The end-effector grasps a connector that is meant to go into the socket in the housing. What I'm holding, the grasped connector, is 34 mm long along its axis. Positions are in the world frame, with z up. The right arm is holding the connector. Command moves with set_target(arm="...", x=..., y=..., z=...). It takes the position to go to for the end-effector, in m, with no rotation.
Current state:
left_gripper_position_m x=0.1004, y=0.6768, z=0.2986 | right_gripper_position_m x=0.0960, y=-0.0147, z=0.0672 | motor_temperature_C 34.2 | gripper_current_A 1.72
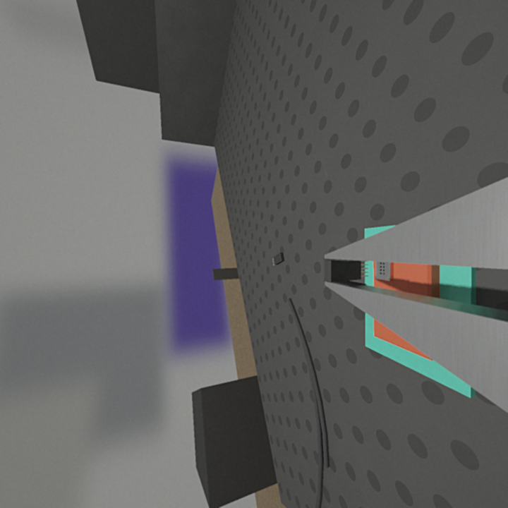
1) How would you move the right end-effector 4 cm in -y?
set_target(arm="right", x=0.0960, y=-0.0547, z=0.0672)
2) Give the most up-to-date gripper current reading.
1.72 A
